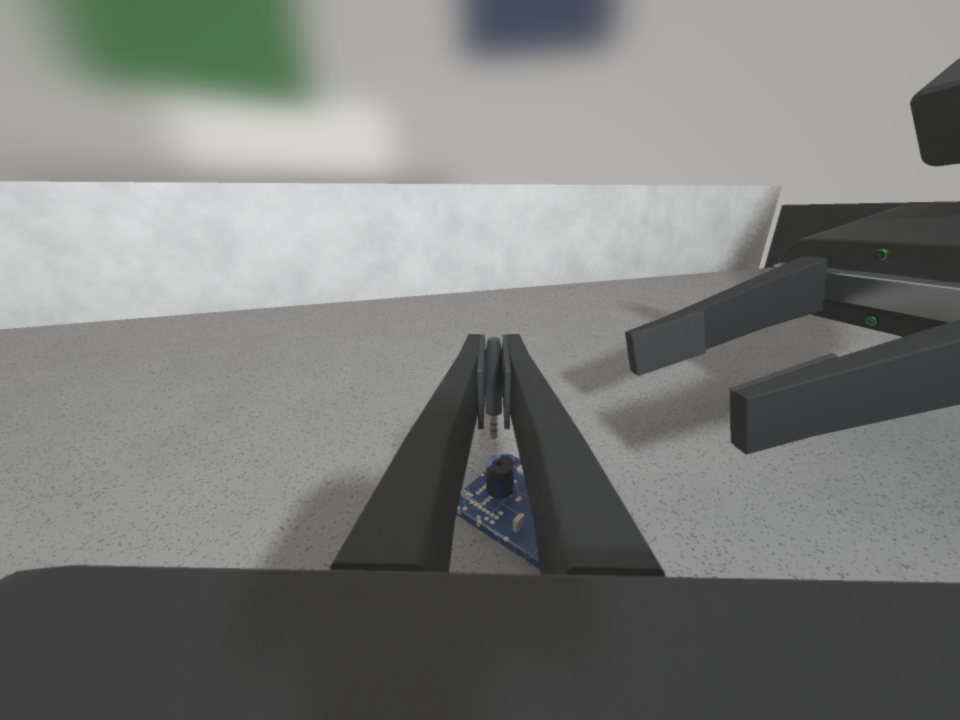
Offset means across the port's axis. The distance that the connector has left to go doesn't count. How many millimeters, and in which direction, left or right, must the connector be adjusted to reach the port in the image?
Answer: 3.0 mm, right

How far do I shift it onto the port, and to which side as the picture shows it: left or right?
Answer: 3.0 mm to the right

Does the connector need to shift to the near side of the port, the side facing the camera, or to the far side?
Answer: near
